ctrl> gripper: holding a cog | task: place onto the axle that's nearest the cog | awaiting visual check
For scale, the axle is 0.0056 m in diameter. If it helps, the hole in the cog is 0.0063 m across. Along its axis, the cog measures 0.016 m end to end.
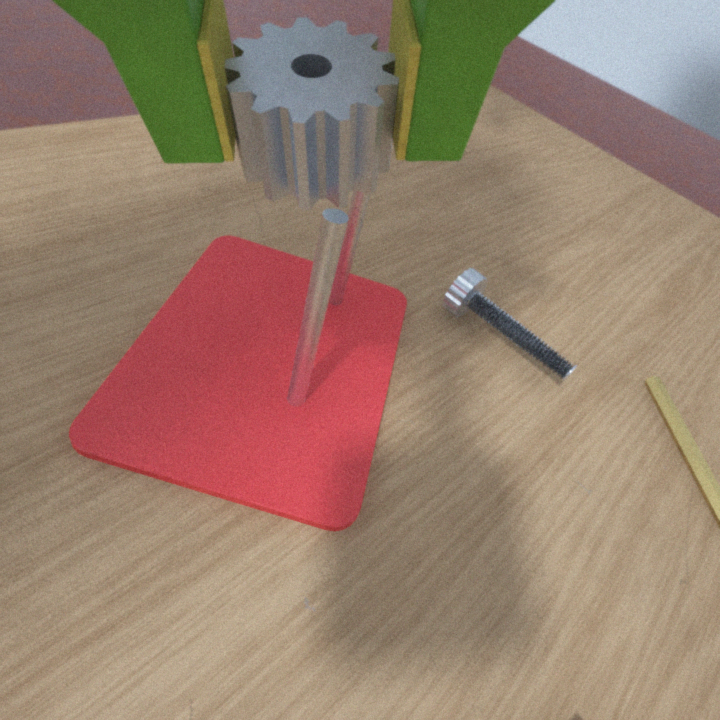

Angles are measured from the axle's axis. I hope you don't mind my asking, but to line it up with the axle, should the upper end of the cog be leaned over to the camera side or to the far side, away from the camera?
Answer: Far side

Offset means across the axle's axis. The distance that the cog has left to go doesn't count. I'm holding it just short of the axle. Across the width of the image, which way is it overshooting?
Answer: To the left.

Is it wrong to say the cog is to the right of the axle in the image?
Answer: Yes

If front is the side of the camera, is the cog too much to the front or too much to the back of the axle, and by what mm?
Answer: Too much to the front, 4 mm.

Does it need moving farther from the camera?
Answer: Yes.

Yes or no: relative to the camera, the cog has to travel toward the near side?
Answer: No

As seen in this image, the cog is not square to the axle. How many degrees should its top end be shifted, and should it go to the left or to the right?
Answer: 9 degrees, to the right

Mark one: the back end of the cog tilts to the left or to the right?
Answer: left
